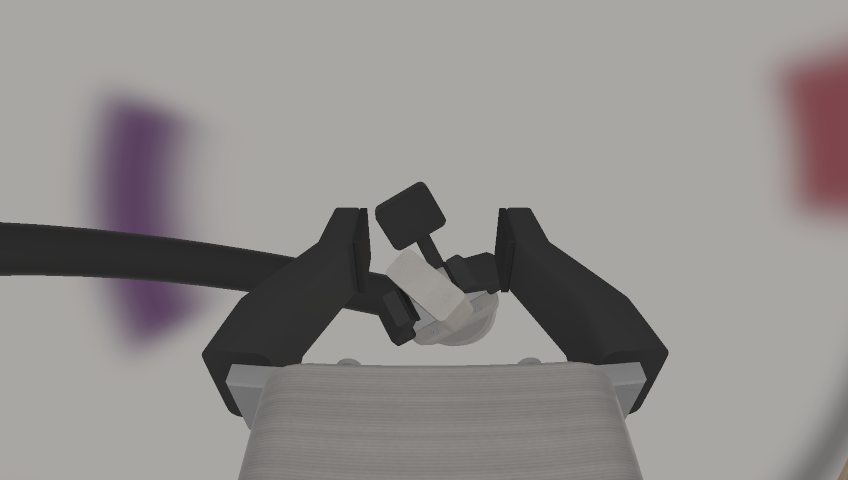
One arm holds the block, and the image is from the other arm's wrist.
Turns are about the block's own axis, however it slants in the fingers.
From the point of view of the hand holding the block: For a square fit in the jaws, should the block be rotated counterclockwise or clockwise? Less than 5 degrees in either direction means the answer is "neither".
counterclockwise
